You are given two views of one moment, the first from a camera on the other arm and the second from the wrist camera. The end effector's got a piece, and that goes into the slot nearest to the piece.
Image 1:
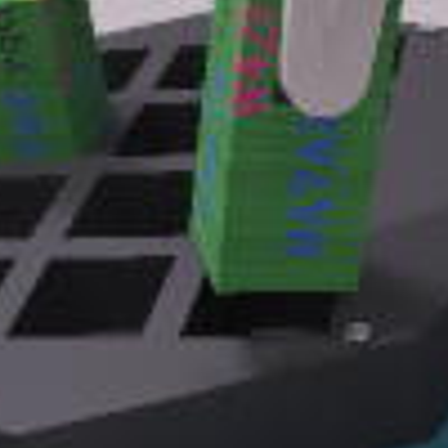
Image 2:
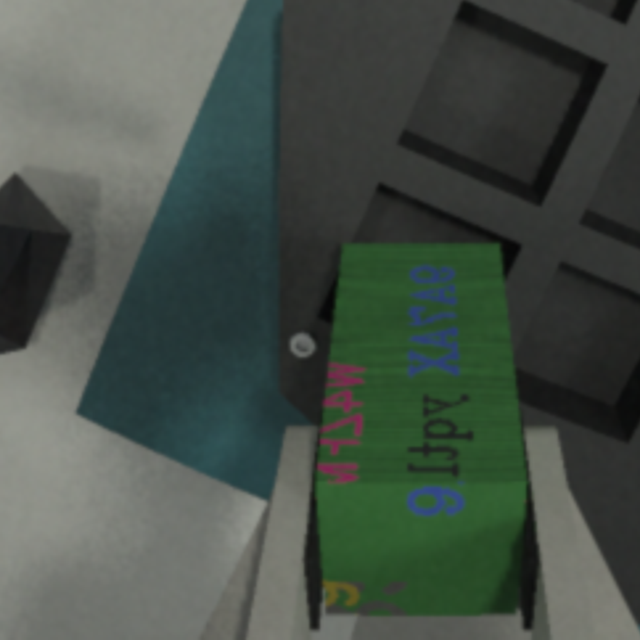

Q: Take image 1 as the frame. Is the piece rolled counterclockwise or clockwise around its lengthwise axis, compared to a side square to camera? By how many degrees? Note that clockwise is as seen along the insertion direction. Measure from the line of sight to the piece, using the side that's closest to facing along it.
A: counterclockwise, 16°
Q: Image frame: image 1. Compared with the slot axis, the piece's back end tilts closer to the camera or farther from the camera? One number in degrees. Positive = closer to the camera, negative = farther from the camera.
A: -3
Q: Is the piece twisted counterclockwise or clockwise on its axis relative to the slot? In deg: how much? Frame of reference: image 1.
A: counterclockwise, 24°
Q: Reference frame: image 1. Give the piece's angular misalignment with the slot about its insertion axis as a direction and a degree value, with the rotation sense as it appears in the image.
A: anticlockwise 24 deg
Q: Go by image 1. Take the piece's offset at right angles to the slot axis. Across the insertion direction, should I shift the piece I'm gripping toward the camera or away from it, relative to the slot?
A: I should shift it toward the camera.
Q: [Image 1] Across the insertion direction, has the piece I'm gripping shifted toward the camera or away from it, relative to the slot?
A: It has shifted away from the camera.
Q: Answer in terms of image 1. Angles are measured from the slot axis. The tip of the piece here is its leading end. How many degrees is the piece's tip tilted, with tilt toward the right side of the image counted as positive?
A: -15°
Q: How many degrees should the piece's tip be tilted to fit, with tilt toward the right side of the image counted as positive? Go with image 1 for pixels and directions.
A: 15°
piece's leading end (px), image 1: (271, 256)
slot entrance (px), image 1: (266, 293)
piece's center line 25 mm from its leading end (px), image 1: (286, 133)
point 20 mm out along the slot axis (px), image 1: (249, 202)
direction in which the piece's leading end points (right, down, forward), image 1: [-0.17, 0.92, 0.36]
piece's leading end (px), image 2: (421, 307)
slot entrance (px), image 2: (418, 282)
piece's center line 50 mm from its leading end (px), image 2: (421, 507)
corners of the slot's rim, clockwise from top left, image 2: (379, 182), (523, 244), (457, 377), (316, 317)
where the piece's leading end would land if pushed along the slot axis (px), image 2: (421, 294)
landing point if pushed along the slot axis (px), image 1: (277, 289)
